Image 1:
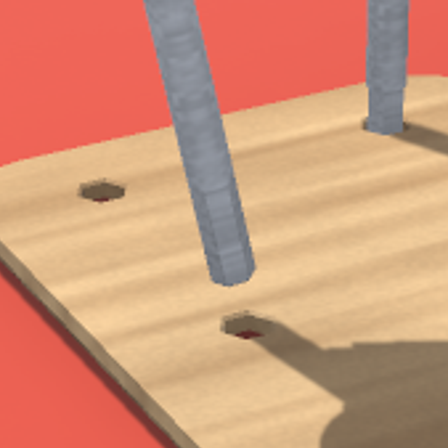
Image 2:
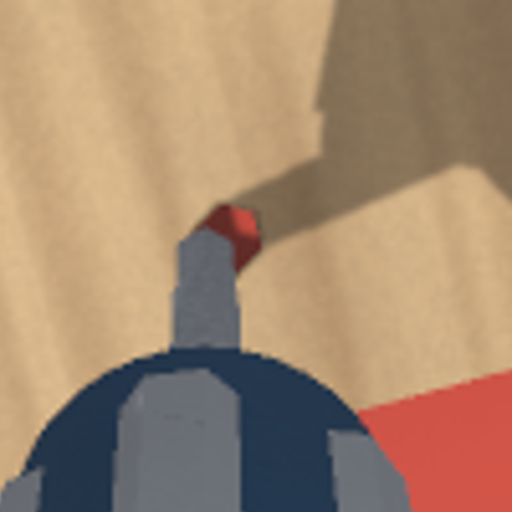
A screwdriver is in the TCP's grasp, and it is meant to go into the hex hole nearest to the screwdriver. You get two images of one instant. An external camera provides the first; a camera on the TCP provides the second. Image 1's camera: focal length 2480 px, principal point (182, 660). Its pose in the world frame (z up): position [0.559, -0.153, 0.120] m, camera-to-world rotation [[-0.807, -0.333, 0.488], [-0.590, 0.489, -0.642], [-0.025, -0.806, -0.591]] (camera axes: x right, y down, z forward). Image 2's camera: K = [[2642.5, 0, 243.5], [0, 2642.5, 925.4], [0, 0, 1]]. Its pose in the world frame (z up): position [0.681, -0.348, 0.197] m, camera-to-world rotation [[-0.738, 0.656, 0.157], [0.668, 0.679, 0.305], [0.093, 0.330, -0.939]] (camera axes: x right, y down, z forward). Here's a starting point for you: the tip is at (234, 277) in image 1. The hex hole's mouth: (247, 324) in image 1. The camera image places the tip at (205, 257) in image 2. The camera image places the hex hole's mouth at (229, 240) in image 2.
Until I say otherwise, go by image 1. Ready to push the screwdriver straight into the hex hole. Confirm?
Not yet. Tilt the screwdriver's rear end 11° right and 2° closer to the camera, pivoting on its tip. Turn it 14° counterclockwise, as seen from its rear end. Move the screwdriver 1 mm right and 2 mm closer to the camera. Then slide it straight in.
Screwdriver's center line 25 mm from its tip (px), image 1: (175, 28)
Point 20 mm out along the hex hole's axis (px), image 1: (245, 128)
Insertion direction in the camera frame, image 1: [0.03, 0.81, 0.59]
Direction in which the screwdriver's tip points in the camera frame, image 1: [0.22, 0.81, 0.54]
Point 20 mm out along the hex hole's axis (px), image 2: (256, 267)
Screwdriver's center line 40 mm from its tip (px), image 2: (205, 459)
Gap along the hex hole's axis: 4 mm
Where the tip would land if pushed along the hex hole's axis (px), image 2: (200, 252)
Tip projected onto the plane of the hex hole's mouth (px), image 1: (235, 315)
